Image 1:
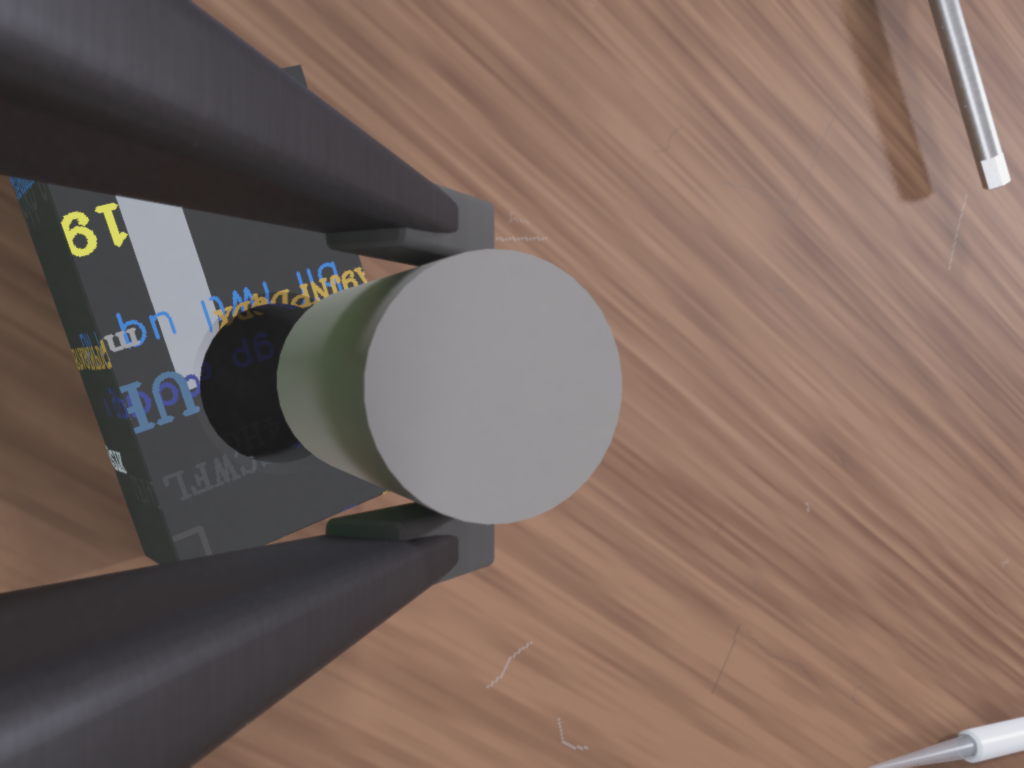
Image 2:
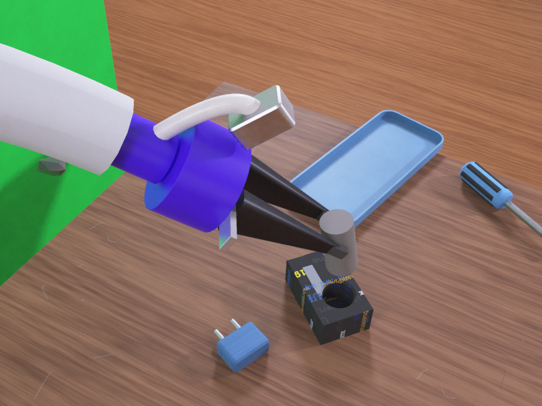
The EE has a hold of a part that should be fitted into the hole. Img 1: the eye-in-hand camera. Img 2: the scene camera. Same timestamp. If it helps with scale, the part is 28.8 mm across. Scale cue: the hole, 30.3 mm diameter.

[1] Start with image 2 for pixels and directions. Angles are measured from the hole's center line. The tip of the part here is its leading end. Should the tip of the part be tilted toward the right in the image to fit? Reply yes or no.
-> no
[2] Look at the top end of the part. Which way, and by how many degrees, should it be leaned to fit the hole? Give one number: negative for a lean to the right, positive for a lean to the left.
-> -10°
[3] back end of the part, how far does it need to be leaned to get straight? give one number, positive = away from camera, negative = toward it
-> +3°
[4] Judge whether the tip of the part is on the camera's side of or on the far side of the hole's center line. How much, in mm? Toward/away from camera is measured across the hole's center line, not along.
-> 0 mm
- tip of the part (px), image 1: (371, 379)
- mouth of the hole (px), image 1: (283, 383)
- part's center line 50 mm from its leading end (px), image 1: (481, 385)
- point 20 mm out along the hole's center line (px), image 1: (323, 383)
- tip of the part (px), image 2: (341, 263)
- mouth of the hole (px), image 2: (338, 294)
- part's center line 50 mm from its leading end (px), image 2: (337, 225)
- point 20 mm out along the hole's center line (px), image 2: (340, 280)
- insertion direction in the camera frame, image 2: [-0.03, 0.72, 0.69]
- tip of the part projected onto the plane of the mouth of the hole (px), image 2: (337, 293)
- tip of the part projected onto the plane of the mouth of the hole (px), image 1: (278, 379)
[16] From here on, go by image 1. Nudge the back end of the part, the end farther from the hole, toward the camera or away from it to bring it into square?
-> Away from it
